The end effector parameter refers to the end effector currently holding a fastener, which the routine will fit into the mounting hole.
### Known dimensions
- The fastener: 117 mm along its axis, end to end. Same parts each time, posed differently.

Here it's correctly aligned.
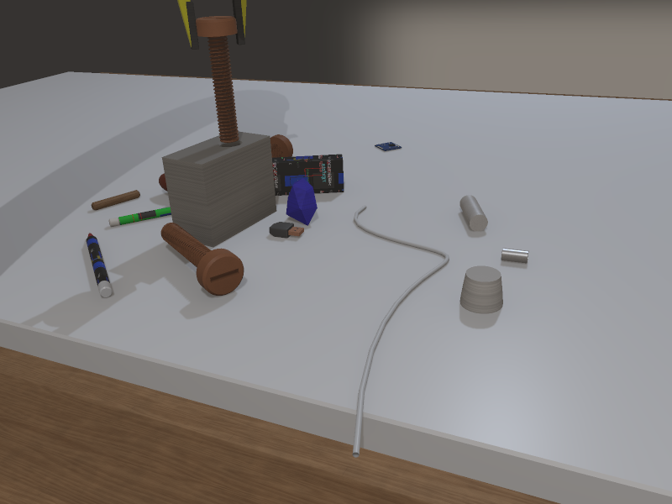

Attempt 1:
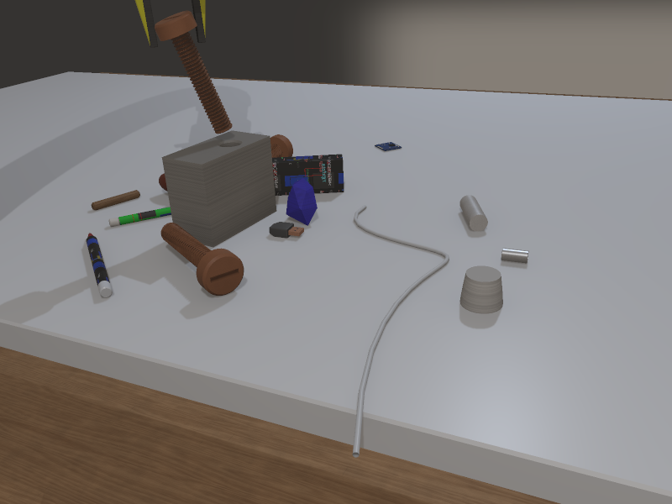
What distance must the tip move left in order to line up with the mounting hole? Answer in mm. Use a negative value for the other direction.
-4.3

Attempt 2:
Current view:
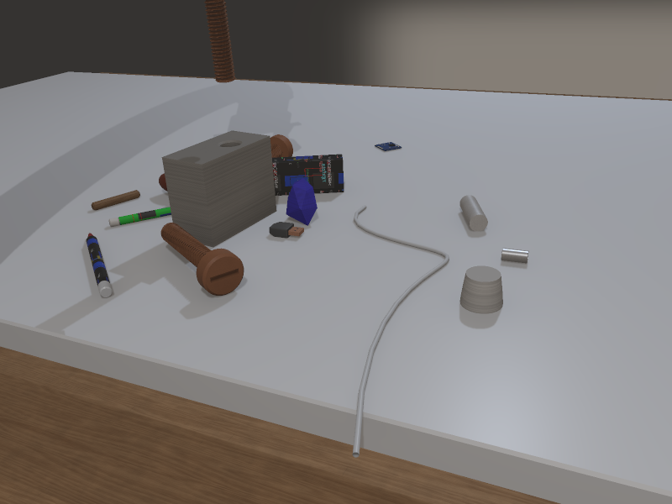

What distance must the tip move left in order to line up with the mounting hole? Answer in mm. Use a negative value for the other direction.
2.9

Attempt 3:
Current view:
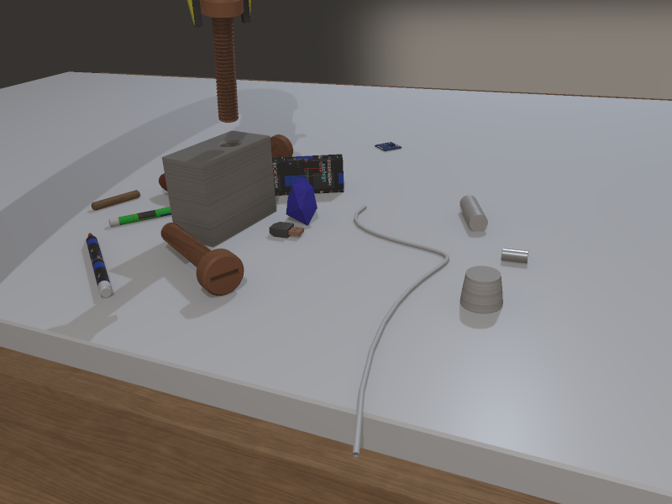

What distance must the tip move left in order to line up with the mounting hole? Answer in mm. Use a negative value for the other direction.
1.5

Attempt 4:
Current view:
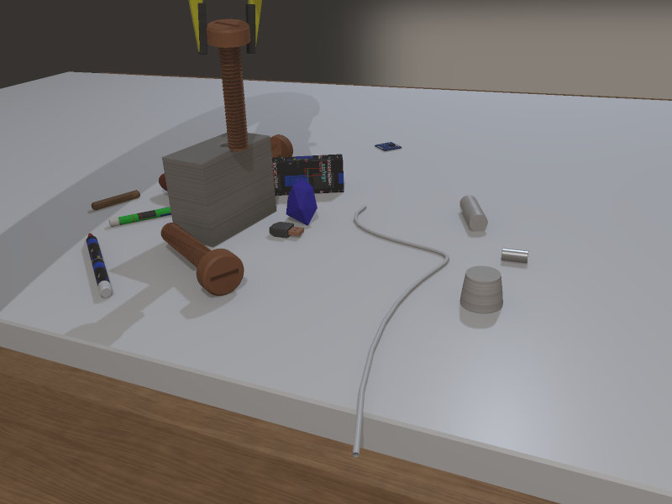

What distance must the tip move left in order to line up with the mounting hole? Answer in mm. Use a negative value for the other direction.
8.0

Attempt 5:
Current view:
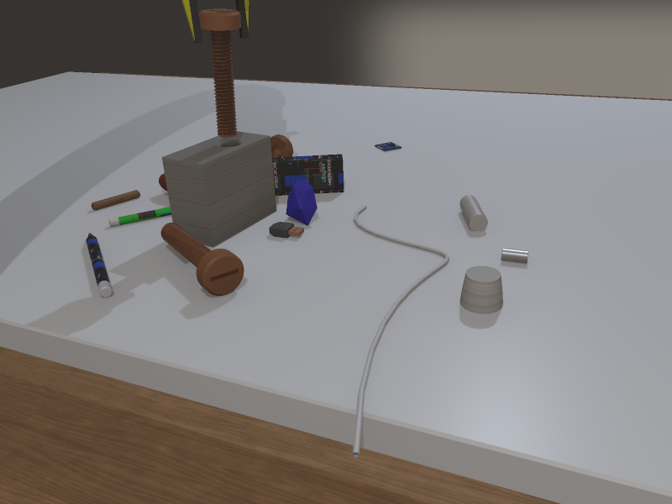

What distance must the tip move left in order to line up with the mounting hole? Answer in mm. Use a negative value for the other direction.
-1.6

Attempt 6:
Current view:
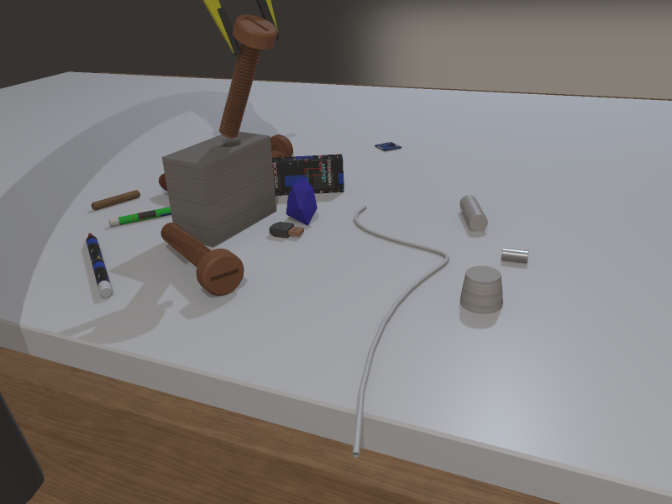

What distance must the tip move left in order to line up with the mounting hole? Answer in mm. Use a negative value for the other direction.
-0.2

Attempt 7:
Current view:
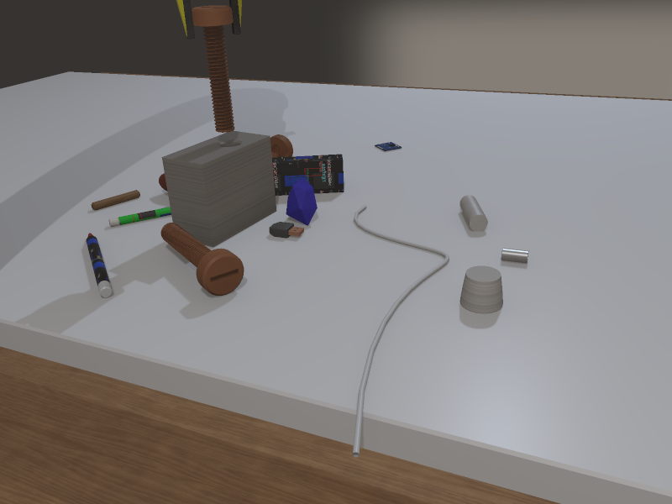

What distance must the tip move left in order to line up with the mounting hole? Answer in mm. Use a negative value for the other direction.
-3.1
